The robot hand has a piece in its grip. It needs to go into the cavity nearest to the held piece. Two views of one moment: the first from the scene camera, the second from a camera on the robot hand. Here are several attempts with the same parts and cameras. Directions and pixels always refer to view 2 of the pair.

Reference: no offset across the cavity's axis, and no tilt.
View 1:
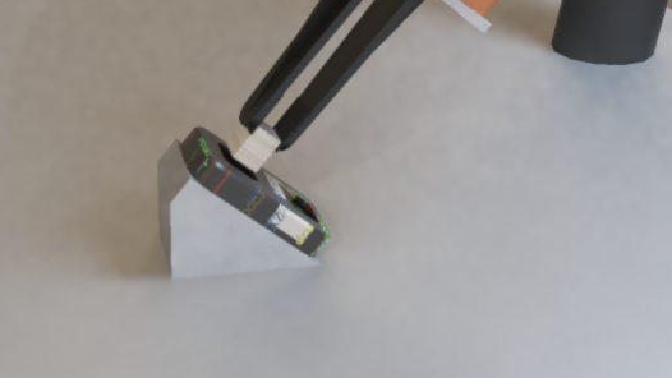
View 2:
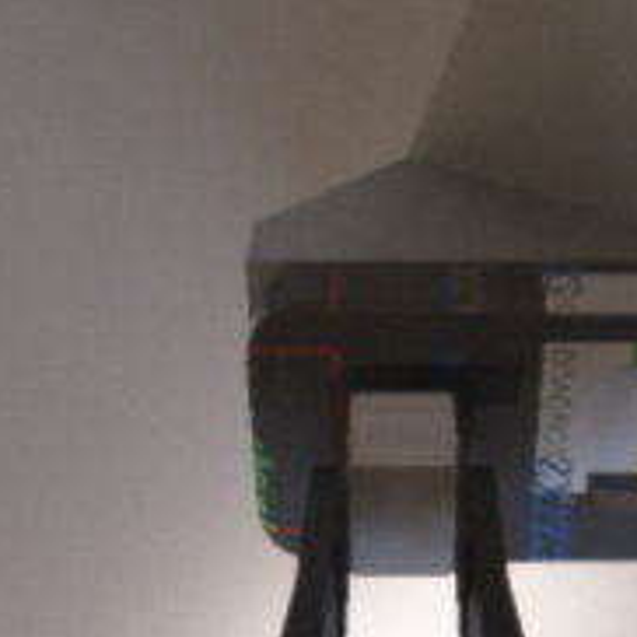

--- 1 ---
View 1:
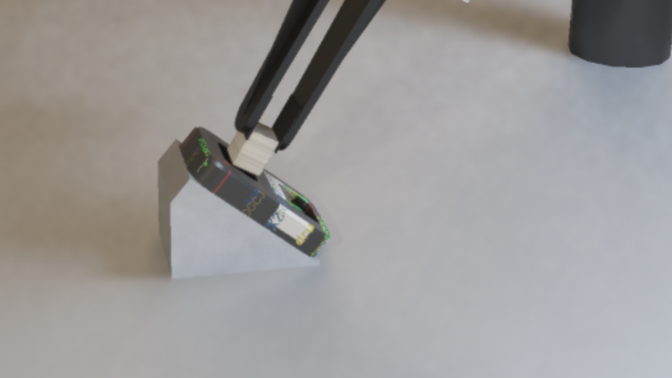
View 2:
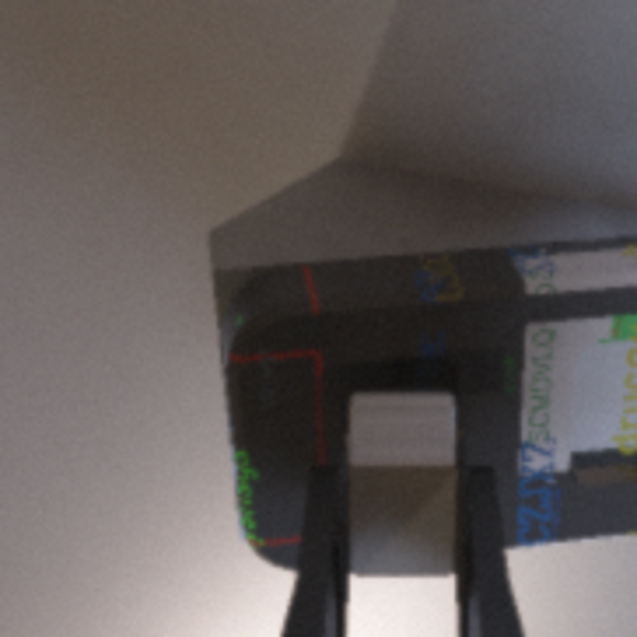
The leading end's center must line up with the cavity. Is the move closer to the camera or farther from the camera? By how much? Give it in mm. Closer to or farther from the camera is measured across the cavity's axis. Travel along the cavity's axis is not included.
closer, 2.1 mm
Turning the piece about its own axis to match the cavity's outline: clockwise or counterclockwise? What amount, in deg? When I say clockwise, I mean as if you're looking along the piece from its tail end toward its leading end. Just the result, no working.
counterclockwise, 1°
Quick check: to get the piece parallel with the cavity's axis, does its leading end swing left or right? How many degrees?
left, 10°

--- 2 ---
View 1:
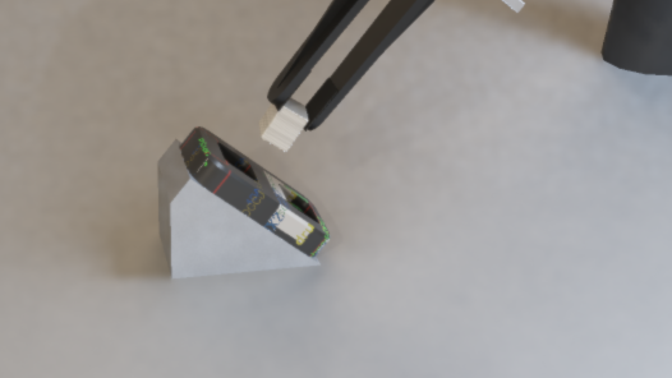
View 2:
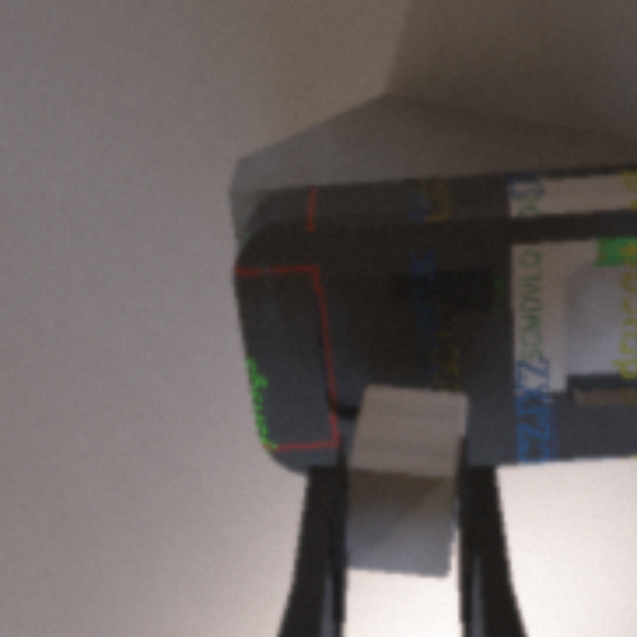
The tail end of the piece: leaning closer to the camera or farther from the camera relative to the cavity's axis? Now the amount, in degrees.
farther, 5°
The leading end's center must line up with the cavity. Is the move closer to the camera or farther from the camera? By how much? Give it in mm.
closer, 4.8 mm
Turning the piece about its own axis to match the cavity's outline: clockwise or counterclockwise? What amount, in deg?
counterclockwise, 6°
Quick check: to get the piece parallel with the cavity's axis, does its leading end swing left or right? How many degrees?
left, 7°
